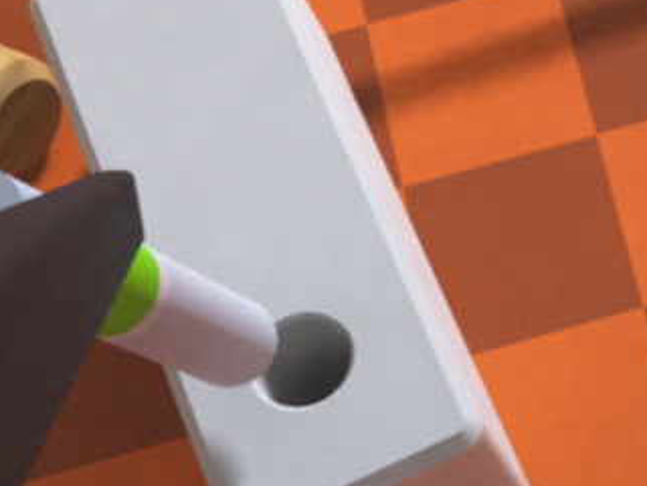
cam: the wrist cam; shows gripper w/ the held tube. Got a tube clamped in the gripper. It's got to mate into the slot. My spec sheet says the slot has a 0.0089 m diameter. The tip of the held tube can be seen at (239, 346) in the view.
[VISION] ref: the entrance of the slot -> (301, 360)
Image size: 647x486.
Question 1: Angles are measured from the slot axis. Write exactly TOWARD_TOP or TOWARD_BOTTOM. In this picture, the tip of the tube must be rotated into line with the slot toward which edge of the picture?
TOWARD_BOTTOM
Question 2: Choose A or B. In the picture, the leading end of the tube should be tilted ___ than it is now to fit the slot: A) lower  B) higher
A
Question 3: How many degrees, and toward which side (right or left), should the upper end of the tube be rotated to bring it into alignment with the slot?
9° to the right
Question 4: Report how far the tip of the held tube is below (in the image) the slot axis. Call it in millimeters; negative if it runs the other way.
0.9
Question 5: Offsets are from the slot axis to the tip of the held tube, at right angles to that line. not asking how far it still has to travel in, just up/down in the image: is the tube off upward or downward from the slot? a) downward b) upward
a
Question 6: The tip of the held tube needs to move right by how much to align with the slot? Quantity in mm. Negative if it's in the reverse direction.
3.6
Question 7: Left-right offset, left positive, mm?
3.6 mm
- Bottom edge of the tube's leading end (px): (236, 385)
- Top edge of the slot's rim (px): (308, 316)
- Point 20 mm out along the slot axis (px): (226, 272)
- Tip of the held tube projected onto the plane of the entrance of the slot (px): (261, 369)
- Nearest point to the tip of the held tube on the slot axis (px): (281, 337)
